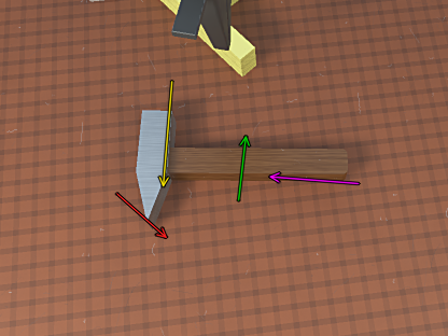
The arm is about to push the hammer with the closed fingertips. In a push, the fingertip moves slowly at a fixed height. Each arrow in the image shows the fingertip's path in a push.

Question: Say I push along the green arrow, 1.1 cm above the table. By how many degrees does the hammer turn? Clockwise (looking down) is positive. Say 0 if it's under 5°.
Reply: -31
